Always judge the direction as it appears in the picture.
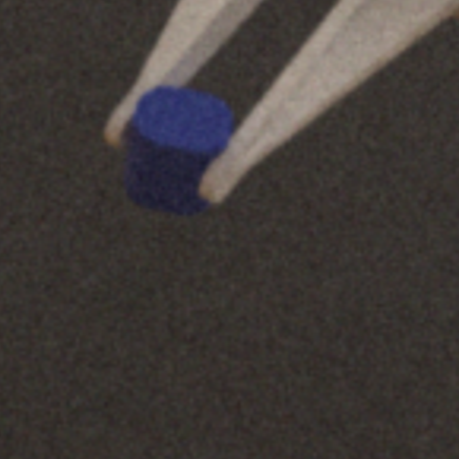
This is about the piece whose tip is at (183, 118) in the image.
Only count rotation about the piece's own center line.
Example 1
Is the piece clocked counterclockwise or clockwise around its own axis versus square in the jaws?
Counterclockwise
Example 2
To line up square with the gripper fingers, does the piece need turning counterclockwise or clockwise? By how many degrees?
22° clockwise
